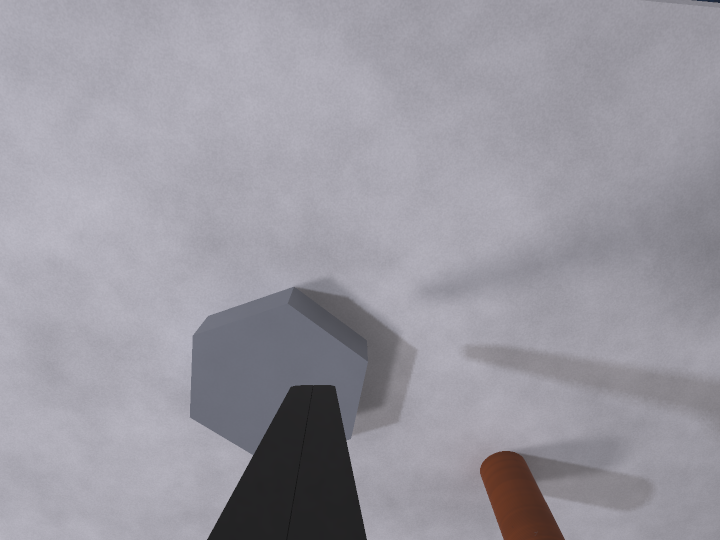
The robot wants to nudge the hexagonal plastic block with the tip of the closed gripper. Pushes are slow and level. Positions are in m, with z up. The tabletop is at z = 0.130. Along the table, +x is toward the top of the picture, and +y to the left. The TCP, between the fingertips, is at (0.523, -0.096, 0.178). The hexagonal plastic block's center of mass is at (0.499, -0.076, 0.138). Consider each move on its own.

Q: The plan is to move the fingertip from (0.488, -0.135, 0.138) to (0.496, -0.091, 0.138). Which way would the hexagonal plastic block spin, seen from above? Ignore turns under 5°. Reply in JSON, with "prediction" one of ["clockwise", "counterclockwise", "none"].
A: {"prediction": "none"}

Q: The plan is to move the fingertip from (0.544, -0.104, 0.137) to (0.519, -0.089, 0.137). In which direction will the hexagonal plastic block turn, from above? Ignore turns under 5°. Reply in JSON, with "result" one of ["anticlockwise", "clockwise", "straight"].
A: {"result": "straight"}
